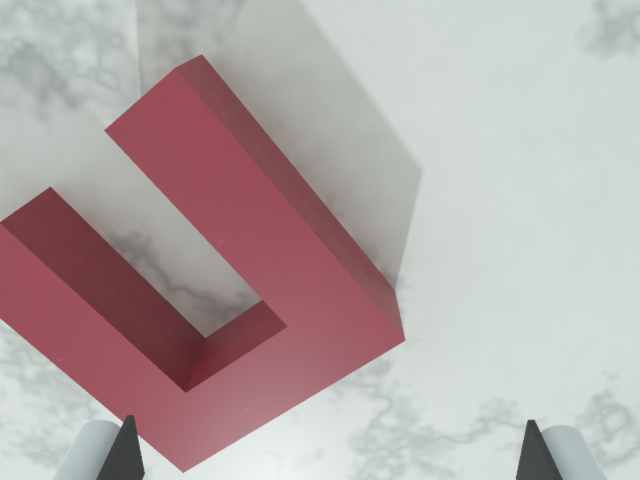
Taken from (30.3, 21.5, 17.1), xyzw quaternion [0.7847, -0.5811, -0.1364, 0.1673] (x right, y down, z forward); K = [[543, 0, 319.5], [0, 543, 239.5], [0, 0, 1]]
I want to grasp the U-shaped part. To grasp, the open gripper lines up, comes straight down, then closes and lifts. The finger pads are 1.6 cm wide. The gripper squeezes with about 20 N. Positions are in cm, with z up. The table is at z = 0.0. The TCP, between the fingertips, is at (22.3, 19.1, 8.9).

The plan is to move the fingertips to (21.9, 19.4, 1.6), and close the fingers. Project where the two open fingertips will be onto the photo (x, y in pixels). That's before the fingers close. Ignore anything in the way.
(198, 281) and (435, 283)

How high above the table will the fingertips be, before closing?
1.6 cm

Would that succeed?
Yes.
